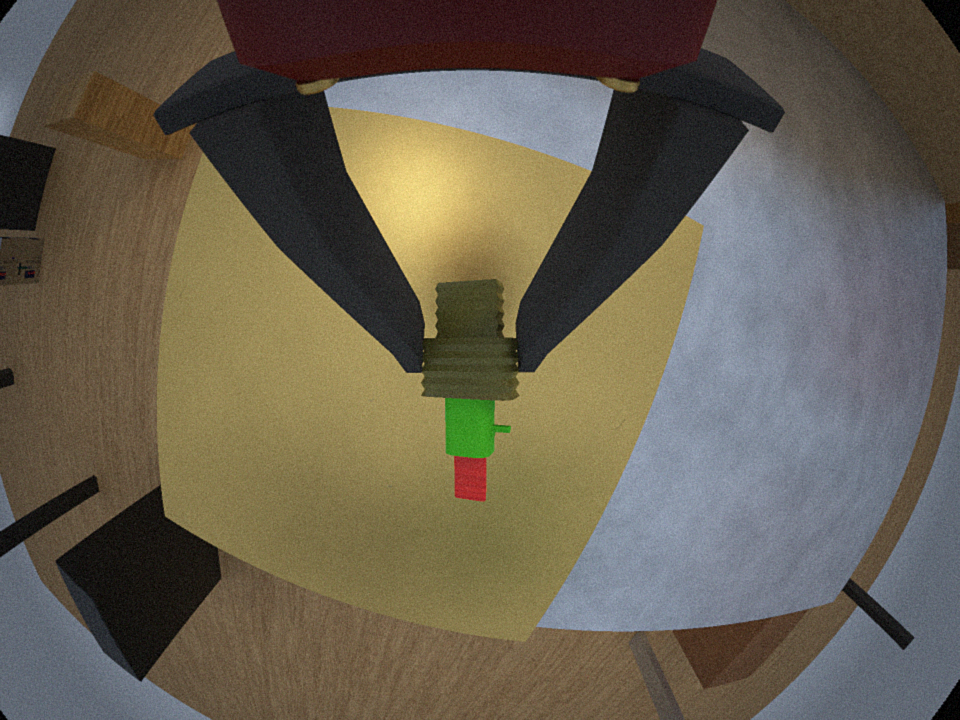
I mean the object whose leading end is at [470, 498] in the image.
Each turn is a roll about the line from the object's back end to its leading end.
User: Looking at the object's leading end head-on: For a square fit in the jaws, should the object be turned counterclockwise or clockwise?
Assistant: Clockwise

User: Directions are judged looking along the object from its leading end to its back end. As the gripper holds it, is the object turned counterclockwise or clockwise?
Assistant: Counterclockwise

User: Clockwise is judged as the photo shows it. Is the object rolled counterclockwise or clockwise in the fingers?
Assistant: Clockwise
